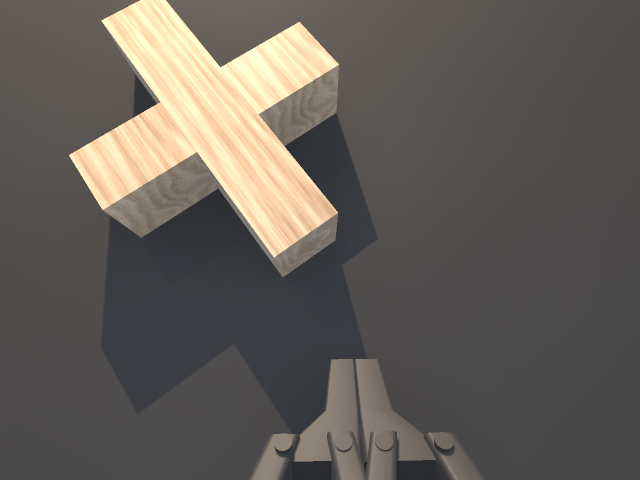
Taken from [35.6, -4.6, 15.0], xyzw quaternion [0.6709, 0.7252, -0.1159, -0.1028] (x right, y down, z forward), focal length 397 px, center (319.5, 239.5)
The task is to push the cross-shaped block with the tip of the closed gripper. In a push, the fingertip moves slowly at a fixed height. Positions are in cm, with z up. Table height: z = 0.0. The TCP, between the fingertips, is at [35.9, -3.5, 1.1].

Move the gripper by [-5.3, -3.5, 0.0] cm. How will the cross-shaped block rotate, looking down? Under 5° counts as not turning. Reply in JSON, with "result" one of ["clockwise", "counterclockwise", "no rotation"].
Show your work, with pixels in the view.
The push goes from [353, 382] to [268, 225].
In the view, it goes mostly up.
The center of mass is at [219, 131]. Projected to the push's height, it's at [221, 137].
The push's line passes through the center of mass.
Pushing up, through the center of mass, slides it with almost no turn.
Answer: {"result": "no rotation"}
